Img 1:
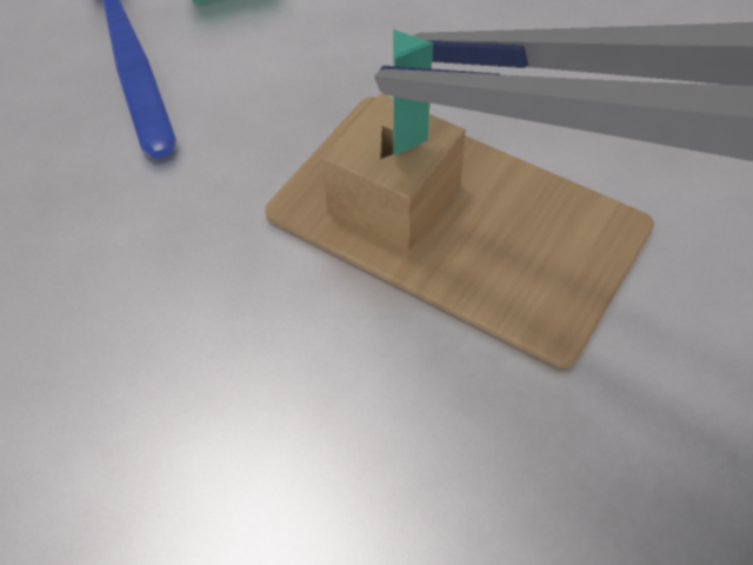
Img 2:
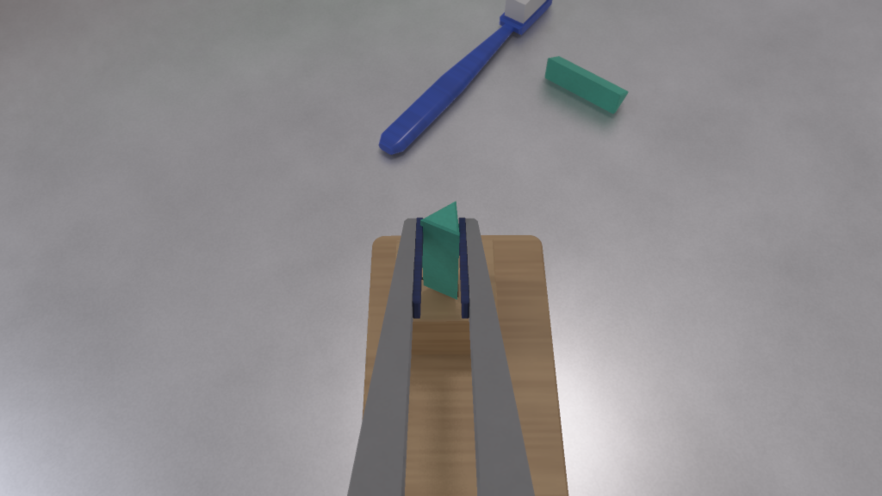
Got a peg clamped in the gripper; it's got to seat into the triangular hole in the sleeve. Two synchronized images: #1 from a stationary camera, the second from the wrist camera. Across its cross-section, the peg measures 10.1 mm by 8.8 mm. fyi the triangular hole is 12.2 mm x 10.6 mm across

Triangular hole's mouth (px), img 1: x=394, y=142
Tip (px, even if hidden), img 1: x=404, y=142
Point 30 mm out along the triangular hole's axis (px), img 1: x=394, y=49
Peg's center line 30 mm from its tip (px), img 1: x=406, y=48
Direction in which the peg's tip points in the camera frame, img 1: [0.01, 0.57, 0.82]
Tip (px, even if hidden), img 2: x=444, y=284
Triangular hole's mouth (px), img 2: x=445, y=278
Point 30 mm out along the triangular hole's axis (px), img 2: x=446, y=215
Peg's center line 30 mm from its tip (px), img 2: x=445, y=222
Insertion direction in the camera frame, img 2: [0.00, 0.54, 0.84]
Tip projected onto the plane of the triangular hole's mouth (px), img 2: x=444, y=288
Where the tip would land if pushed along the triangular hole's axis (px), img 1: x=404, y=147
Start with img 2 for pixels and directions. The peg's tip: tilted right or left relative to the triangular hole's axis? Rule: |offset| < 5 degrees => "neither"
neither
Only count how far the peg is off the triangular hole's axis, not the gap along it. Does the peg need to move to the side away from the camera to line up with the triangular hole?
Yes
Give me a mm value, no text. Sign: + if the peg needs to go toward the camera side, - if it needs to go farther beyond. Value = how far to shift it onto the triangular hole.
-3.2
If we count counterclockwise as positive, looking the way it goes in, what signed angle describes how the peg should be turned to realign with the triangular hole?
-3.5°
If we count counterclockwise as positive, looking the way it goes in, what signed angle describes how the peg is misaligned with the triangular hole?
3.5°
